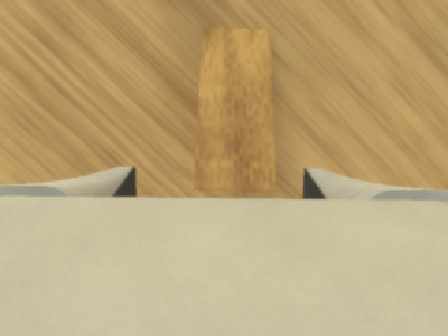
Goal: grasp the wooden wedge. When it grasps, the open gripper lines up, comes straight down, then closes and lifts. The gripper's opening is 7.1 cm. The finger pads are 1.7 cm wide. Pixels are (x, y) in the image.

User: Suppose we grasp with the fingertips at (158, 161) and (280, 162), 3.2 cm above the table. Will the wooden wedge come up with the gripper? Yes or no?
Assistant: Yes
